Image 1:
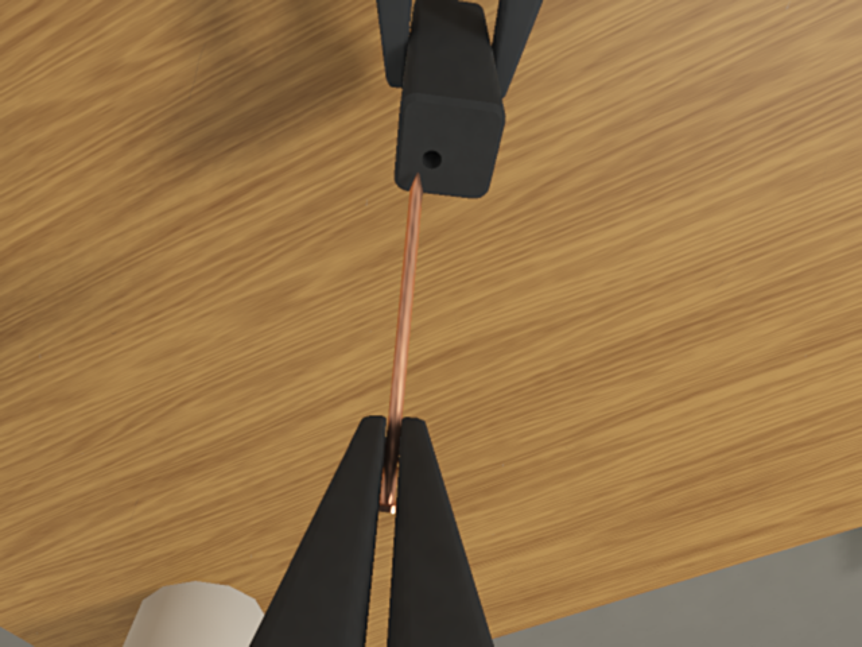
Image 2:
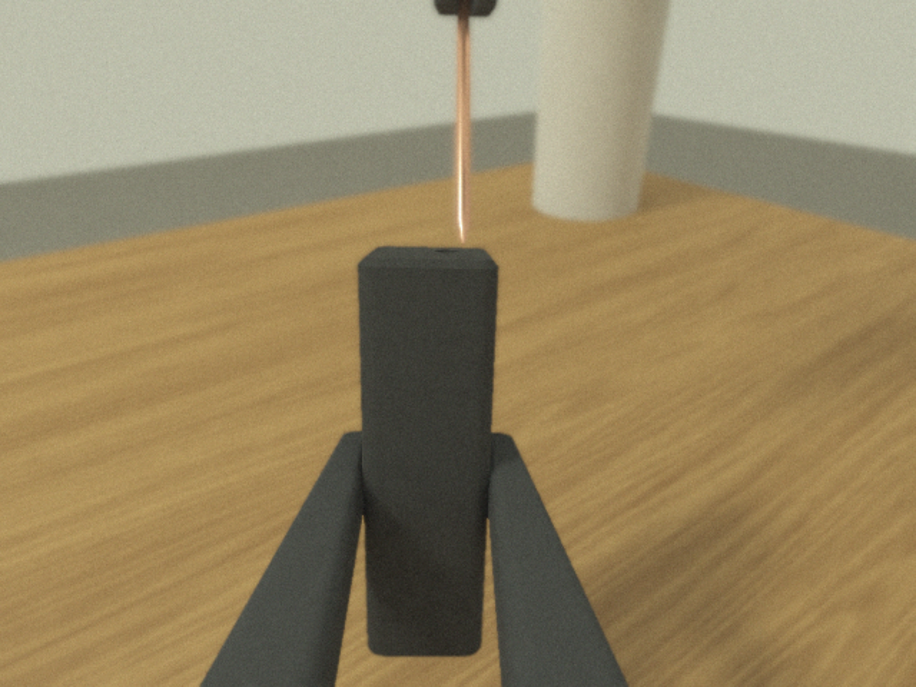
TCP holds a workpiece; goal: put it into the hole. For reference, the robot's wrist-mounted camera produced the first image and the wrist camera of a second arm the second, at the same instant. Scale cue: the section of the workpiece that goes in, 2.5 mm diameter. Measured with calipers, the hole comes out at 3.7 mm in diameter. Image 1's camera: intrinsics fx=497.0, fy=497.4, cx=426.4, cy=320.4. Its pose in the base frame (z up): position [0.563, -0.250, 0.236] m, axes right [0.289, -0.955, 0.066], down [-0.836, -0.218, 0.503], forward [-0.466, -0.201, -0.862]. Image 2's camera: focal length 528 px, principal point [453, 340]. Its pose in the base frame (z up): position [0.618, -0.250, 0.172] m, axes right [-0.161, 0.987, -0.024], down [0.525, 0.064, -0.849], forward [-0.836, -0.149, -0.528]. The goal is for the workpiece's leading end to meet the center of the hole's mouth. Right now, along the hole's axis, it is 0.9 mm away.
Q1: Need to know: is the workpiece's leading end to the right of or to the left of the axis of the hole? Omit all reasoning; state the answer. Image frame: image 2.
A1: right

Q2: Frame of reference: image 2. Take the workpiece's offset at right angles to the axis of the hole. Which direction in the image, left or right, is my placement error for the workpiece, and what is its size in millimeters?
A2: Right, 2.2 mm

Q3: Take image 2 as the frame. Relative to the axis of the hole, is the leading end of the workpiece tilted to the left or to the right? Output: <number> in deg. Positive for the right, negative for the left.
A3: 1

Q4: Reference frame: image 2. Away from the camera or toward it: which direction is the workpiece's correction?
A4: Toward the camera.

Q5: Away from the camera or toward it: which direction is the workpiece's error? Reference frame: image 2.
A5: Away from the camera.

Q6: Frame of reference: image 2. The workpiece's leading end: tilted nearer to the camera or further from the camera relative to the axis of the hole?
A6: nearer

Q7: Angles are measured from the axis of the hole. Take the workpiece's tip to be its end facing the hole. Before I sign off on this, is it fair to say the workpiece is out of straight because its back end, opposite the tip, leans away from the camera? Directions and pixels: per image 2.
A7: Yes

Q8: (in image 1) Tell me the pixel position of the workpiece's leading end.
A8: [417, 173]

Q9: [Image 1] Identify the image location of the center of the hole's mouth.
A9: [431, 159]

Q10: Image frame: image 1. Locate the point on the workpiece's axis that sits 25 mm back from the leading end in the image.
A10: [405, 303]

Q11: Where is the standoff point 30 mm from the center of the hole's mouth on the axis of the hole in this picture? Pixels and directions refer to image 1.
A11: [429, 263]

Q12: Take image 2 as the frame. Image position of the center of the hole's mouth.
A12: [447, 251]

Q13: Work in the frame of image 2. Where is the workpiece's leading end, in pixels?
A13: [463, 243]

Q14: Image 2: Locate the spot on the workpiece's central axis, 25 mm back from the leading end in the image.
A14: [463, 112]

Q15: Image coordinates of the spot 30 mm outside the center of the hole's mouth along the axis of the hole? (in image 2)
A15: [452, 23]

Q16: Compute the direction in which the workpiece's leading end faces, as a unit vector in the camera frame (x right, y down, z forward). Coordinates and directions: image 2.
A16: [-0.01, 0.94, -0.33]

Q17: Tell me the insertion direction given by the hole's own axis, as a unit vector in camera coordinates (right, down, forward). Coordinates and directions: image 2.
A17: [-0.02, 0.96, 0.27]

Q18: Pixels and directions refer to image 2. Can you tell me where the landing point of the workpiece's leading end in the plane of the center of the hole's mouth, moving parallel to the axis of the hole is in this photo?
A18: [462, 249]

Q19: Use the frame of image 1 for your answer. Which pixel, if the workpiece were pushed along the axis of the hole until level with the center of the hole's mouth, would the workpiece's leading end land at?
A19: [418, 170]
